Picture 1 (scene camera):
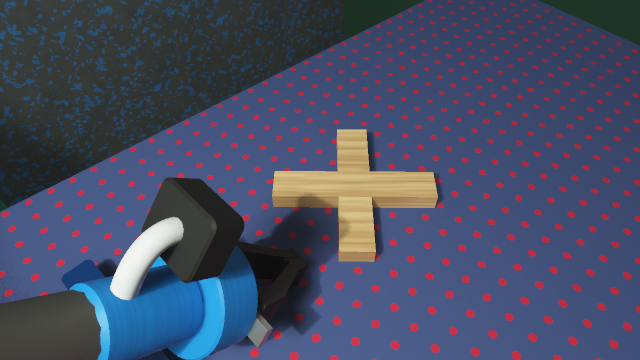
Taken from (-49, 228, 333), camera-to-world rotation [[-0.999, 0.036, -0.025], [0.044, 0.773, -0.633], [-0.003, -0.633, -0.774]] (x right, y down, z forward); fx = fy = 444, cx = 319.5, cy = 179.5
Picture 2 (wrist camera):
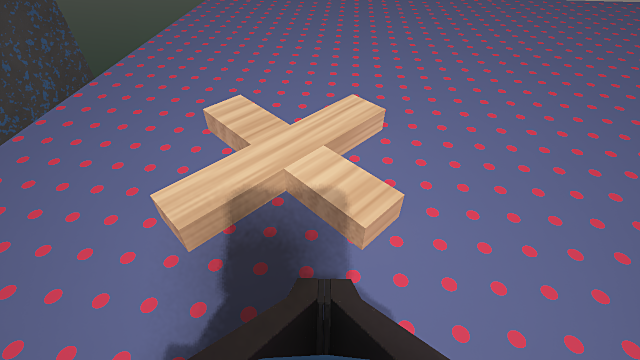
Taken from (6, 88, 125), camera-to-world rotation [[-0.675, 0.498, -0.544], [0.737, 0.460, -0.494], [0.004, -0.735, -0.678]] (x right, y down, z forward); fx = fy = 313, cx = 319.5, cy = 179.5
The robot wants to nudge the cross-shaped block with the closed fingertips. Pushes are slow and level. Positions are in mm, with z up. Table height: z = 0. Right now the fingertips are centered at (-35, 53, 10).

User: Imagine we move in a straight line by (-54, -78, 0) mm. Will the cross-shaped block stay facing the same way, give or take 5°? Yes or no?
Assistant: Yes

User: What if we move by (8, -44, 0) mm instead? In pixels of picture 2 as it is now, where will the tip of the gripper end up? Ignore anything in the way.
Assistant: (234, 253)
